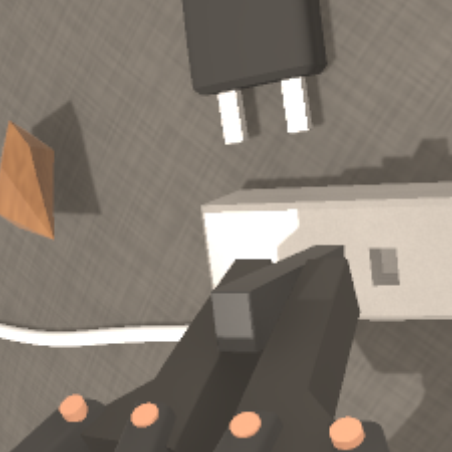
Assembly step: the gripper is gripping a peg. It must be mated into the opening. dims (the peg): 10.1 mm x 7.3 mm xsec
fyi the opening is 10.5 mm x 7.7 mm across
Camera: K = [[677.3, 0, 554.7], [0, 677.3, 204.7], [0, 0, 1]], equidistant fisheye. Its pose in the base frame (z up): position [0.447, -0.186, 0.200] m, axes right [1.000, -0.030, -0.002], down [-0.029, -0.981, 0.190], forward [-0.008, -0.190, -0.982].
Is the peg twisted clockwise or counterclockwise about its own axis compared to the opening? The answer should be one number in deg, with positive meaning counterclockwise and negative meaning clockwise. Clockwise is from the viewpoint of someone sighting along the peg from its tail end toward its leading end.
0
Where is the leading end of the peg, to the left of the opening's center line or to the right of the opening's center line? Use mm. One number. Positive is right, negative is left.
-5
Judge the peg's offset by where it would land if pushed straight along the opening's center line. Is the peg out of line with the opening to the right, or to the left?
left
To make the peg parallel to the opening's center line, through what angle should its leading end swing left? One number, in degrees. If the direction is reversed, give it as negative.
0
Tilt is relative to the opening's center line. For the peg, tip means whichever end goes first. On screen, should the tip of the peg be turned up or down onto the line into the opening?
up
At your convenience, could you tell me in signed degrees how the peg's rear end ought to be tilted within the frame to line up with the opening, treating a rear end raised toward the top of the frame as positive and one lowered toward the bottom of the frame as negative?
-6°
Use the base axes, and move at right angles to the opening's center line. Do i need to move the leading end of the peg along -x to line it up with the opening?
No
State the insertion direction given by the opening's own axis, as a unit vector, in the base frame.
[0.00, 0.00, -1.00]
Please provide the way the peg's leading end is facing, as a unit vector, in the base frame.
[0.00, -0.10, -1.00]
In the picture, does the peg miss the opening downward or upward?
It misses upward in the picture.
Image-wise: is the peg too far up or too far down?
Too far up
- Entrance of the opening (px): [384, 267]
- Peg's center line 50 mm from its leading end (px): [232, 322]
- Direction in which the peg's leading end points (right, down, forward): [0.01, -0.09, 1.00]
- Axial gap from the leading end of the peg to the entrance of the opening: 28 mm
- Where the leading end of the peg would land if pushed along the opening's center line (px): [364, 237]
